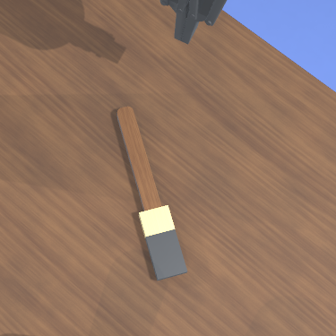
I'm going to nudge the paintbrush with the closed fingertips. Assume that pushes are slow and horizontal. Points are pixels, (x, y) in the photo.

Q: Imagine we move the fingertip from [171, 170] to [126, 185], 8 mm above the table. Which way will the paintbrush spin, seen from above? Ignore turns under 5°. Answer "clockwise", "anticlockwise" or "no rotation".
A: anticlockwise
